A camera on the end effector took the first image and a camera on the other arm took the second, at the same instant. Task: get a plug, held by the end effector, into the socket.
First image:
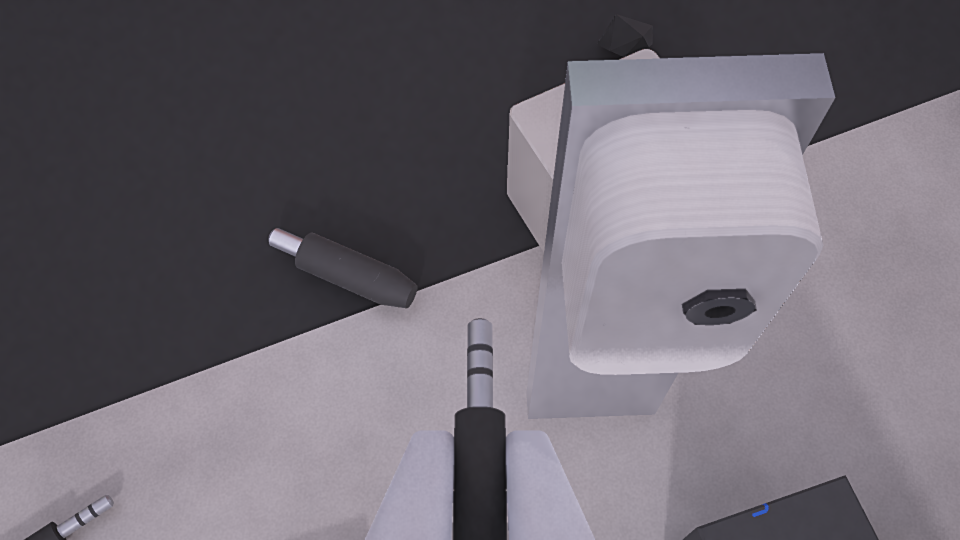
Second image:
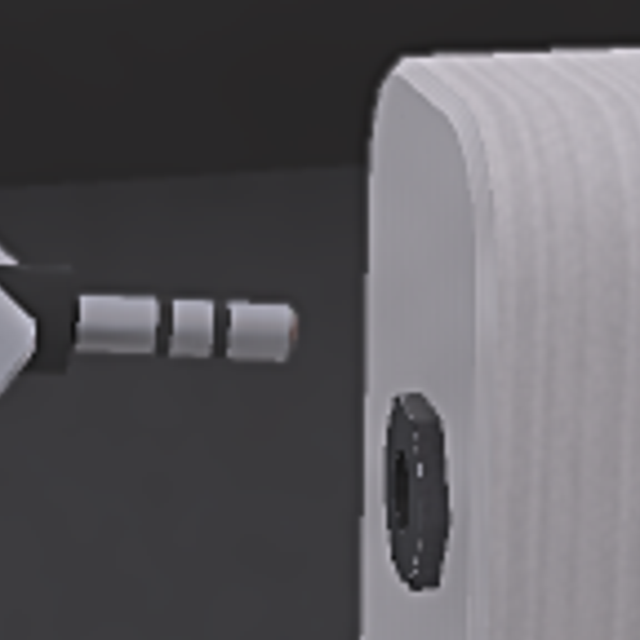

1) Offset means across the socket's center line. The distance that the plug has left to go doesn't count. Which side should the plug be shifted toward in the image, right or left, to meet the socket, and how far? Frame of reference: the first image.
Right, 33 mm

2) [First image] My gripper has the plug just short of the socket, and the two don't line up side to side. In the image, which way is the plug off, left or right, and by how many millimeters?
Left, 33 mm

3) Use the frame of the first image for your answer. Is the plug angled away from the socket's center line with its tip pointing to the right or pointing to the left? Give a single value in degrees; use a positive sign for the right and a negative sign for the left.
1

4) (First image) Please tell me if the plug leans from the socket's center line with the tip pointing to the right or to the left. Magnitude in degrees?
Right, 1°

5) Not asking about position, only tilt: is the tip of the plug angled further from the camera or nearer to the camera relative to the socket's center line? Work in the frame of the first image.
Further
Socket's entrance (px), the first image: [720, 311]
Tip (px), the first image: [479, 322]
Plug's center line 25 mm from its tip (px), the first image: [479, 498]
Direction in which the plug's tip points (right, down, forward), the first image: [0.00, -0.86, 0.52]
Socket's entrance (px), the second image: [402, 491]
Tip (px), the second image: [294, 333]
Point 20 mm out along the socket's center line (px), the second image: [13, 504]
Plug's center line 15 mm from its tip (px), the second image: [52, 321]
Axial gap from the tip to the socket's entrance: 0.0 cm
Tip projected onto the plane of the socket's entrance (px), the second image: [298, 333]
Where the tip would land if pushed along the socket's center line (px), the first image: [479, 320]
